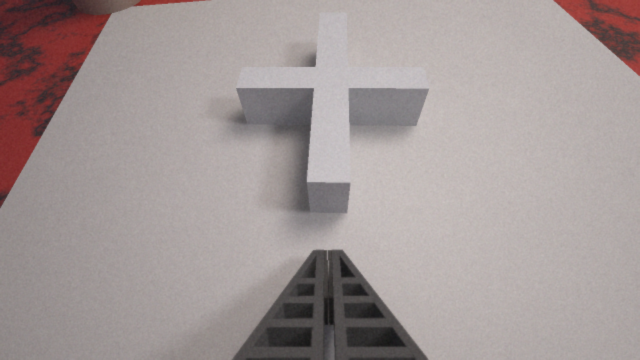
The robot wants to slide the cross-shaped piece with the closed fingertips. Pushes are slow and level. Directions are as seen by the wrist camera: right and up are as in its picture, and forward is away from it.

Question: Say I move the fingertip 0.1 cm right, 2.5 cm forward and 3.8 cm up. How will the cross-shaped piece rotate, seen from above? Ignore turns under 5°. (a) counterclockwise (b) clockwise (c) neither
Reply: c

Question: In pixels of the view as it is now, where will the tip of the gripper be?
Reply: (329, 171)

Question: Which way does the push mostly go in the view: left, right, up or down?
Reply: up
